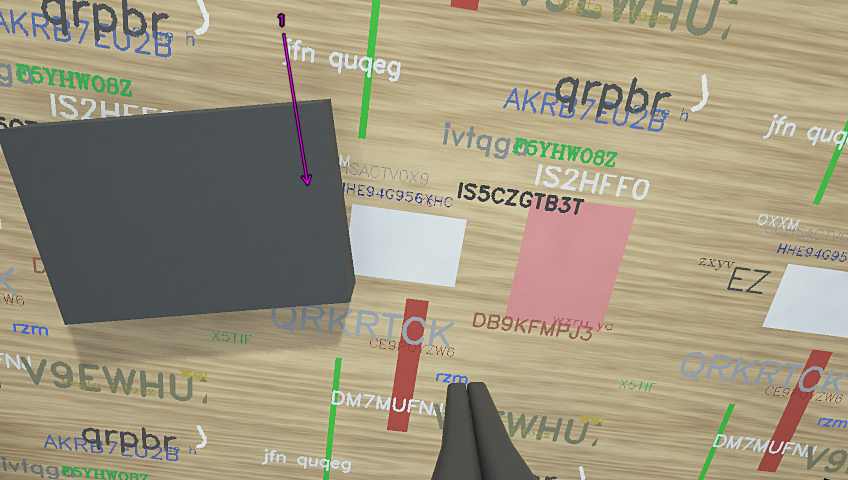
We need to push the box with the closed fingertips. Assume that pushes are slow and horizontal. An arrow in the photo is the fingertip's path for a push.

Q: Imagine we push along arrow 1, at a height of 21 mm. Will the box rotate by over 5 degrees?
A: Yes
